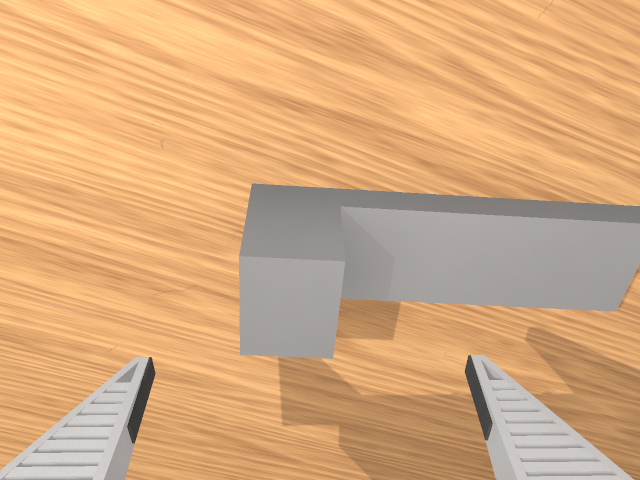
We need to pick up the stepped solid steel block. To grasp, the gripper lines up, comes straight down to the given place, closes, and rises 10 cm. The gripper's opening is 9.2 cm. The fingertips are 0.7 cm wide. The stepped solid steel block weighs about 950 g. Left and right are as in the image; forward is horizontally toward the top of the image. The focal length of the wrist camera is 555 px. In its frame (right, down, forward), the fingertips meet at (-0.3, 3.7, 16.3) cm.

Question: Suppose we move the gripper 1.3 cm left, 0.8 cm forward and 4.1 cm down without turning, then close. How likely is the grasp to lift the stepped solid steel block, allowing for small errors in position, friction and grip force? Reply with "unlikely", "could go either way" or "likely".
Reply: likely

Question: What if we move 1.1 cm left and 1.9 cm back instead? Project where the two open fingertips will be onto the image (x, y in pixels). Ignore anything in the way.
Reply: (128, 407) and (422, 405)

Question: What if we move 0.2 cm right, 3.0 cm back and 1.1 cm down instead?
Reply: (183, 403) and (452, 401)

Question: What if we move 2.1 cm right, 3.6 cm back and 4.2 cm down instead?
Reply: (246, 347) and (479, 346)

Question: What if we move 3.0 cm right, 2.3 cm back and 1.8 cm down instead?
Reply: (263, 370) and (529, 368)

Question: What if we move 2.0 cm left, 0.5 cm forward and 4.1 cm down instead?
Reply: (120, 268) and (384, 267)

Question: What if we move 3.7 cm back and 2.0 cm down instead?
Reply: (184, 394) and (437, 392)
